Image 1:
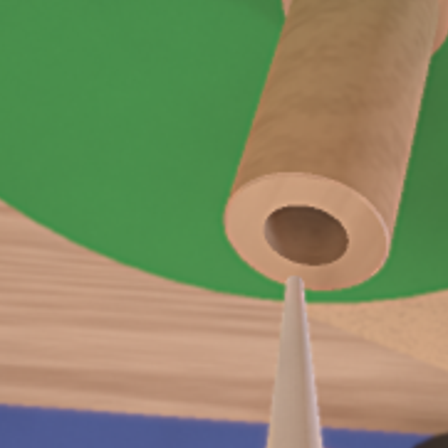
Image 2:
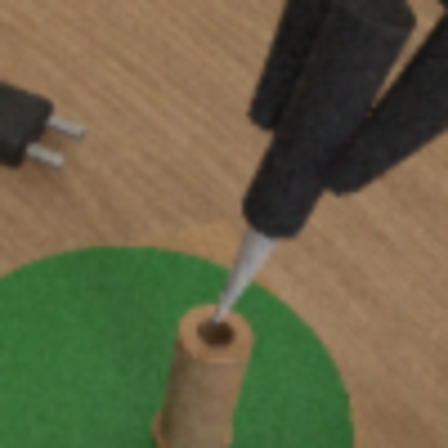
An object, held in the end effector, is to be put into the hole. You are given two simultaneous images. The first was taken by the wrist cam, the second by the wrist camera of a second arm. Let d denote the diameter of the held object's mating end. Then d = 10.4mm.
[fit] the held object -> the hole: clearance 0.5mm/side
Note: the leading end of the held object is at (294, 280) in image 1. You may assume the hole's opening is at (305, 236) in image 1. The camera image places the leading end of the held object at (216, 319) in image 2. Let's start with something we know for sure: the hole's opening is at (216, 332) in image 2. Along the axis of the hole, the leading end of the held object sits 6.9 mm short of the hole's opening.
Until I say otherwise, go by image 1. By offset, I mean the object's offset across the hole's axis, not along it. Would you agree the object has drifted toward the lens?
No
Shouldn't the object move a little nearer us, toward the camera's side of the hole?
Yes
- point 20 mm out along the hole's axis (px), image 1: (275, 351)
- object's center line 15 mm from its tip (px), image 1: (294, 372)
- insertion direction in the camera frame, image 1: [0.19, -0.78, 0.59]
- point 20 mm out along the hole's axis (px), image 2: (227, 285)
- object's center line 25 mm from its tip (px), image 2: (243, 269)
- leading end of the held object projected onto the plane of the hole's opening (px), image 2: (212, 334)
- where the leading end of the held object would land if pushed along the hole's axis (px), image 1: (304, 243)
